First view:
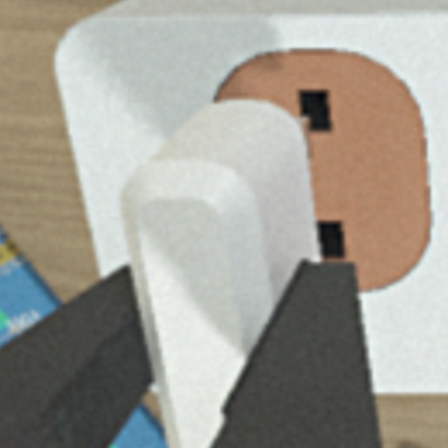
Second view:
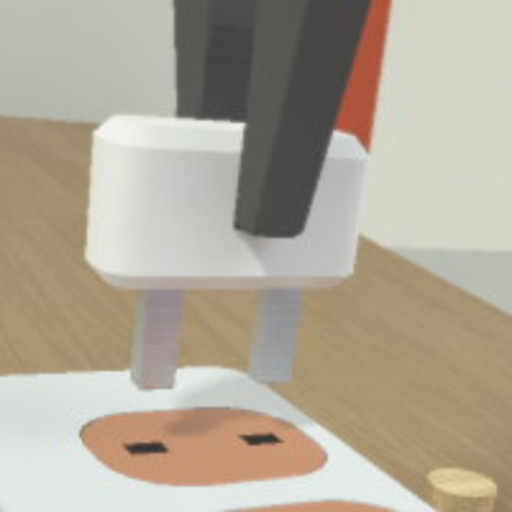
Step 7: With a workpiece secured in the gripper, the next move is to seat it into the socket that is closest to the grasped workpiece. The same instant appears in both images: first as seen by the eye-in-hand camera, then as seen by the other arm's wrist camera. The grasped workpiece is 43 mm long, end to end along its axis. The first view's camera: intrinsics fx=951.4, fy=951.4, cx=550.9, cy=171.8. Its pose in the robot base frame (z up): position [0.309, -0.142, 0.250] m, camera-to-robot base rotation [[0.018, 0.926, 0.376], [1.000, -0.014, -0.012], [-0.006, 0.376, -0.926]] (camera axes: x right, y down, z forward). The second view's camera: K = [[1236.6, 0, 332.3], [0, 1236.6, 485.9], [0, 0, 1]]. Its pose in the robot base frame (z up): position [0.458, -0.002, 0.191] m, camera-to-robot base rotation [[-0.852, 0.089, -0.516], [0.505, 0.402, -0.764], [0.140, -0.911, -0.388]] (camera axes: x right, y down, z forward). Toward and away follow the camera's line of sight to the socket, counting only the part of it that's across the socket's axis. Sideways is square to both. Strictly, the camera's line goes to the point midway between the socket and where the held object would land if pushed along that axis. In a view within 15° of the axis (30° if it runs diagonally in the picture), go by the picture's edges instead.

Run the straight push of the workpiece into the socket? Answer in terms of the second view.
Yes. It's lined up and straight, so slide it straight in.
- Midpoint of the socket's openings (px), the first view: (322, 178)
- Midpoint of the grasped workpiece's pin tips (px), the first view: (305, 206)
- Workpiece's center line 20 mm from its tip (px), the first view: (267, 271)
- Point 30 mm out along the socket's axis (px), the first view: (269, 267)
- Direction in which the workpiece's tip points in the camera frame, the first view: [0.01, -0.38, 0.93]
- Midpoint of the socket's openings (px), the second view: (205, 443)
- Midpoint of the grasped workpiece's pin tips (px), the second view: (212, 383)
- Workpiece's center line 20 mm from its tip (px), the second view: (224, 268)
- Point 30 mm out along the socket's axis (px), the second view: (223, 274)
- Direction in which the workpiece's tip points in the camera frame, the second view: [-0.14, 0.91, 0.39]
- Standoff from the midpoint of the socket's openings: 11.1 mm
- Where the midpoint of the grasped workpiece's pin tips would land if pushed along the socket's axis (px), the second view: (205, 443)
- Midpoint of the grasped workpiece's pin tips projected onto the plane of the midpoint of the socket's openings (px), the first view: (322, 178)
